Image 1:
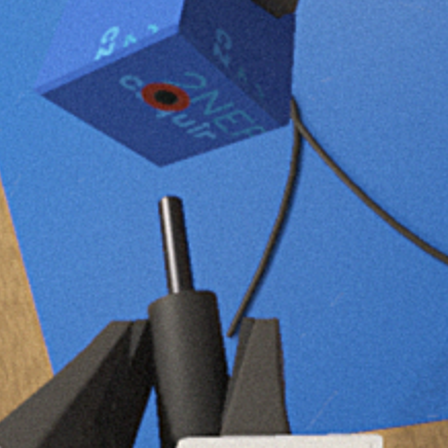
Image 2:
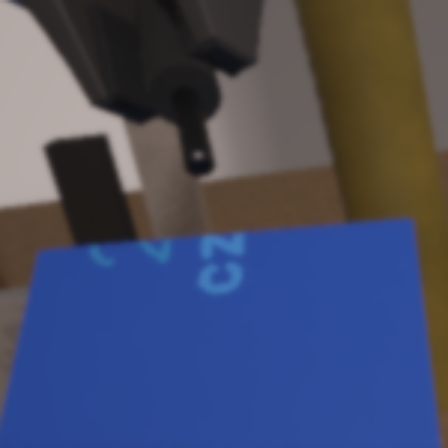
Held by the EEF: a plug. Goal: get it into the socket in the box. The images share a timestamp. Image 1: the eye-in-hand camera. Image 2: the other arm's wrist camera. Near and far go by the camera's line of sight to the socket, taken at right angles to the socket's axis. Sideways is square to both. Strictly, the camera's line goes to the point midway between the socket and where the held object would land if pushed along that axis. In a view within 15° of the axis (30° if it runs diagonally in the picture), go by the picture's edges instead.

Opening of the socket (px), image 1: (165, 97)
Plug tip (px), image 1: (169, 199)
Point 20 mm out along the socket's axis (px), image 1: (145, 188)
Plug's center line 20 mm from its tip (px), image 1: (184, 315)
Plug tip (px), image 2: (200, 167)
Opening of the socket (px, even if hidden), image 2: (229, 301)
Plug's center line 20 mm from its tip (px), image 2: (184, 89)
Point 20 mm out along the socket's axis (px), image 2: (235, 173)
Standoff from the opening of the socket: 23 mm
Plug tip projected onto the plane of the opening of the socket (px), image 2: (188, 311)
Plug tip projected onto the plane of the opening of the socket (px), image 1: (190, 93)
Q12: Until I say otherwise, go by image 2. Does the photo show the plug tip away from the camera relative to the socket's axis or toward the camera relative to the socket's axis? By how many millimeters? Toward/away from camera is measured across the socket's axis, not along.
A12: 3 mm away
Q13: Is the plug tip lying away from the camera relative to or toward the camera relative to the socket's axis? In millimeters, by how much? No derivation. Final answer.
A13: 3 mm away
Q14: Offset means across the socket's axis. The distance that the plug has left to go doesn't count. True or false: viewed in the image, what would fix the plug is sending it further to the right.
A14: True
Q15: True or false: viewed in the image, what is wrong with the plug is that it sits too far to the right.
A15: False
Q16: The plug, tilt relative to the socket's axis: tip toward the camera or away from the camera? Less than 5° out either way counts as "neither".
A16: Toward
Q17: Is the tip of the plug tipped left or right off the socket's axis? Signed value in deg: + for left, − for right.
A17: -9
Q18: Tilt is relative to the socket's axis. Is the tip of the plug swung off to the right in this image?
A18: Yes.
